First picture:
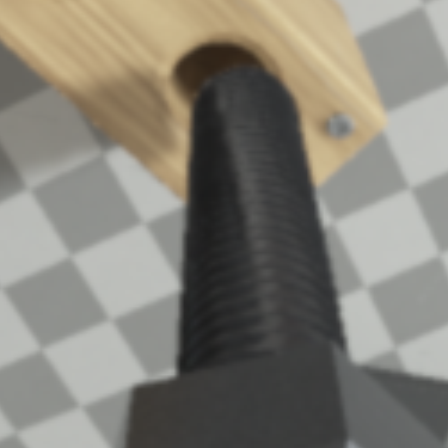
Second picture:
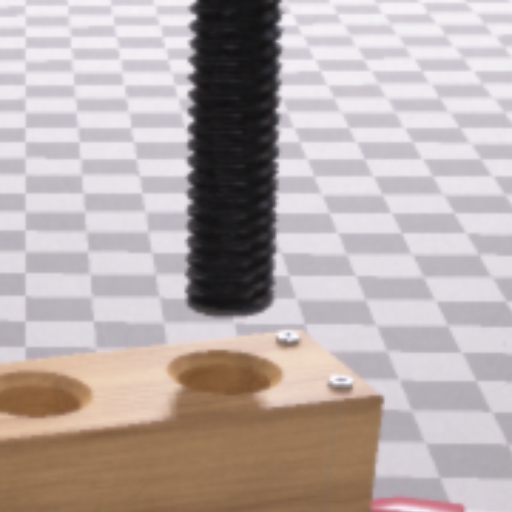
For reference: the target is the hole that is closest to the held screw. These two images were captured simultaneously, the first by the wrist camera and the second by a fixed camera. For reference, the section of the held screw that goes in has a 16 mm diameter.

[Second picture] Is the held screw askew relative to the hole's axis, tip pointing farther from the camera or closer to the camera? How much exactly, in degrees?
0 degrees
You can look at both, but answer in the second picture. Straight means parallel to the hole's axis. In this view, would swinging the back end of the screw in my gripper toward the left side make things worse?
Yes
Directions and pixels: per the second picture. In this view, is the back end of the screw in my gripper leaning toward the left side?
Yes
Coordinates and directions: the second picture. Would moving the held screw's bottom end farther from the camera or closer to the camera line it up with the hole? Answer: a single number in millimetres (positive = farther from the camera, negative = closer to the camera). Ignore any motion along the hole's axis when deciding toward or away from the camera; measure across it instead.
-4
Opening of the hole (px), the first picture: [219, 95]
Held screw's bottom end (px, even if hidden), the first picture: [244, 116]
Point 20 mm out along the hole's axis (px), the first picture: [222, 147]
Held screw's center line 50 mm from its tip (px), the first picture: [256, 273]
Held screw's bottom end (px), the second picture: [229, 303]
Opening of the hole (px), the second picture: [224, 371]
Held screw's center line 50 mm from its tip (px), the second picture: [235, 22]
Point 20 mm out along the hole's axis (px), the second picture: [232, 266]
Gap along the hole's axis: 12 mm
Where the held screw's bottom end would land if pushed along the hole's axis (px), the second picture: [224, 364]
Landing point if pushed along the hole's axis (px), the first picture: [242, 87]
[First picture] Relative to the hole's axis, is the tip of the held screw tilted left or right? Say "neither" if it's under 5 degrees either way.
neither
